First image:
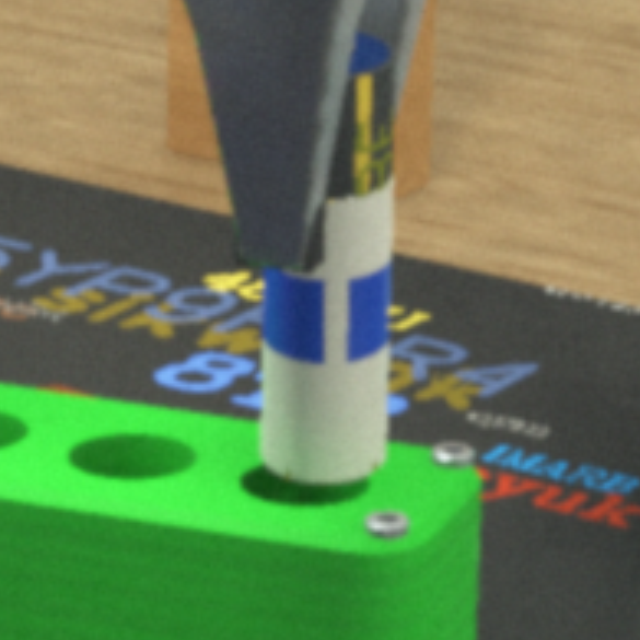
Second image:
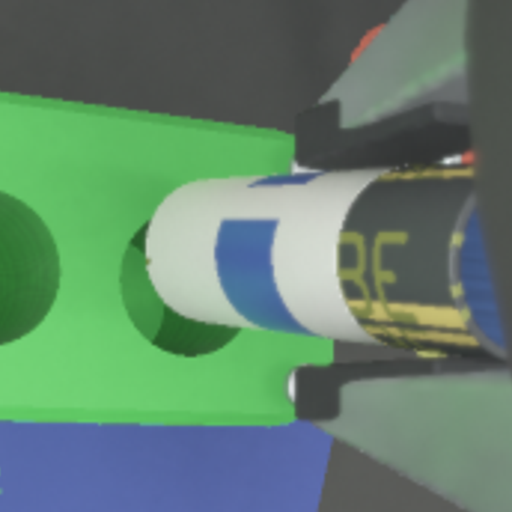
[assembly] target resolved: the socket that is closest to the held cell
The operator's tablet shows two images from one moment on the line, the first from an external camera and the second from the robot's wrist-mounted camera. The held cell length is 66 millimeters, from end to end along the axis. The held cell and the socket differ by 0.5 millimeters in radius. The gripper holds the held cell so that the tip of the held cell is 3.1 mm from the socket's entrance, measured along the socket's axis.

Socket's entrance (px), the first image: (304, 482)
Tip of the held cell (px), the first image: (323, 455)
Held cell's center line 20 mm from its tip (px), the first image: (326, 334)
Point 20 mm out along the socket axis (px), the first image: (308, 355)
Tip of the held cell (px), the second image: (209, 251)
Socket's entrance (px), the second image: (188, 283)
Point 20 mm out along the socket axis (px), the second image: (258, 268)
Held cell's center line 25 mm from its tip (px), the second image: (307, 254)
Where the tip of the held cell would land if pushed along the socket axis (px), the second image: (199, 253)
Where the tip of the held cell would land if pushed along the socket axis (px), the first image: (323, 474)

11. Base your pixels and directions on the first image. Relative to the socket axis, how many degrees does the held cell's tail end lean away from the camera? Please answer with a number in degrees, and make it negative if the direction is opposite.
-7

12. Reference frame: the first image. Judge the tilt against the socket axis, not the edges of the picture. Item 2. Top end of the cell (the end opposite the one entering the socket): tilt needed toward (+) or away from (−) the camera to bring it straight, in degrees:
-7°

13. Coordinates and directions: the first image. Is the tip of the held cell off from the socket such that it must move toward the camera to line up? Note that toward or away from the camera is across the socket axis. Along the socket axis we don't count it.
Yes

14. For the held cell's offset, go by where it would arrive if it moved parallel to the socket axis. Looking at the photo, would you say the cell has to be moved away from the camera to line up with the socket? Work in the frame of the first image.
No

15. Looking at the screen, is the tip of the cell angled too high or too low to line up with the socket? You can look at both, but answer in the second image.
Too high

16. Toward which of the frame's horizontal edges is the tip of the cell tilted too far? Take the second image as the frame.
Toward the top edge
